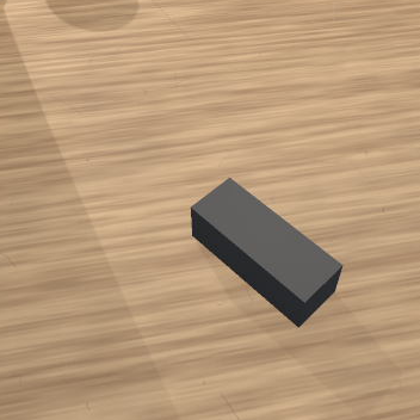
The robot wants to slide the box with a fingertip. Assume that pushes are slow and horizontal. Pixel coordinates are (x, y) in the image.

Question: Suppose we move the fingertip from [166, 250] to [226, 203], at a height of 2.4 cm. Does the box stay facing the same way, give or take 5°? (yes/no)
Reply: no
